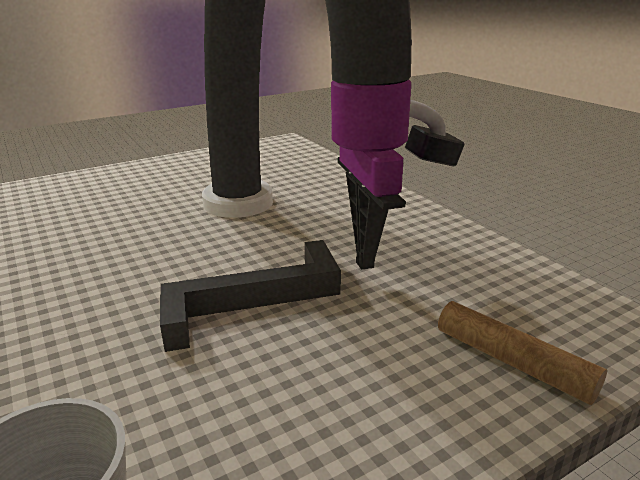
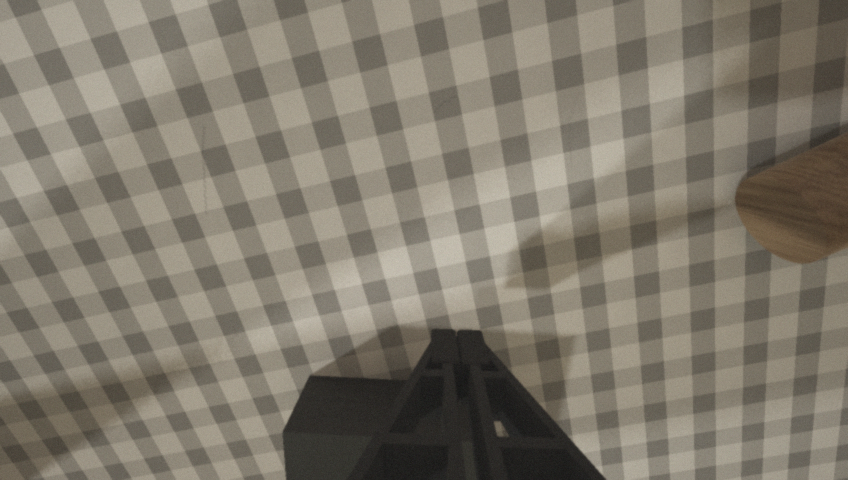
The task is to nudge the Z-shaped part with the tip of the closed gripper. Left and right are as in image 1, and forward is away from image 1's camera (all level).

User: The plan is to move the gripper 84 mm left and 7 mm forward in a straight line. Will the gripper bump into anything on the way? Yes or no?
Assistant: Yes
